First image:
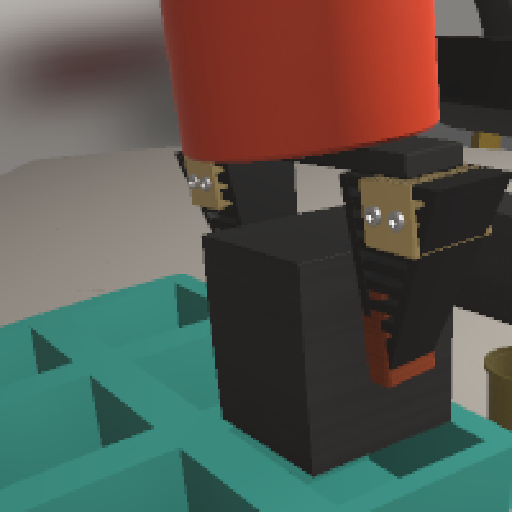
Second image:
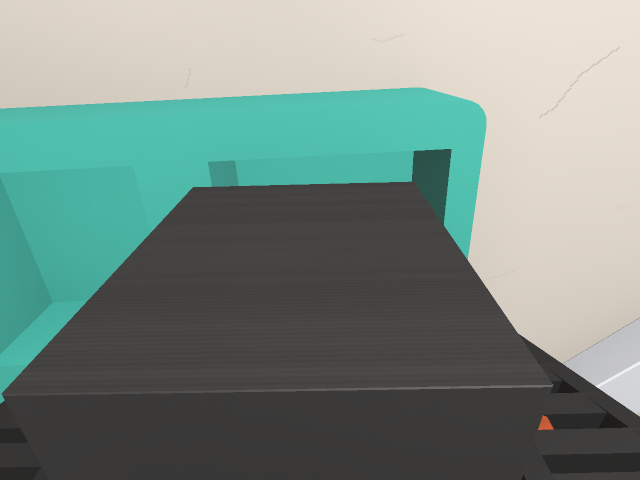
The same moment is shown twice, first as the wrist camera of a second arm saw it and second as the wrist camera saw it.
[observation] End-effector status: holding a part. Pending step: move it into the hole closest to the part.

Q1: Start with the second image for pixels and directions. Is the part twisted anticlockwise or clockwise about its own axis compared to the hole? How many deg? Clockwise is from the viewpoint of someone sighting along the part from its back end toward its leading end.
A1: clockwise, 1°

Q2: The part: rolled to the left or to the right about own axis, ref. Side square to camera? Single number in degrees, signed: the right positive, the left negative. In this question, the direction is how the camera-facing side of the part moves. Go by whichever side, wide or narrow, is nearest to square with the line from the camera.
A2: -6

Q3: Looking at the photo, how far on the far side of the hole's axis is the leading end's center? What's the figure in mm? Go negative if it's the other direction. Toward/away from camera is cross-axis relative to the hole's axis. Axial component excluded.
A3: 2.3

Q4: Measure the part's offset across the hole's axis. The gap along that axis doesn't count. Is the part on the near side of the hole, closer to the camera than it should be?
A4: No
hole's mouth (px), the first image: [354, 433]
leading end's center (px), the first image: [333, 419]
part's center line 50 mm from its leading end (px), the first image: [325, 259]
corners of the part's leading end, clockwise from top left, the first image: [222, 418], [350, 373], [450, 421], [313, 477]
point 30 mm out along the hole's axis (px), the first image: [354, 341]
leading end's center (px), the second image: [307, 278]
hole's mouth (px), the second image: [333, 262]
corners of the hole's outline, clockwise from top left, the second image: [207, 161], [451, 148], [431, 339], [240, 351]
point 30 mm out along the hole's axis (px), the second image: [345, 338]
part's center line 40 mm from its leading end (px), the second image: [299, 409]
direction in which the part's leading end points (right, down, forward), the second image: [0.00, -0.45, 0.89]
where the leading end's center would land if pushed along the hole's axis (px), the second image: [307, 272]
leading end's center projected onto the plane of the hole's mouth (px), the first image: [334, 427]

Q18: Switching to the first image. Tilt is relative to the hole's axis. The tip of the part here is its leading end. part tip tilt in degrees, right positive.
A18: 2

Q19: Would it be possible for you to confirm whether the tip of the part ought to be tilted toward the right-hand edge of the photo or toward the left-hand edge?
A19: It ought to be tilted toward the left-hand edge.
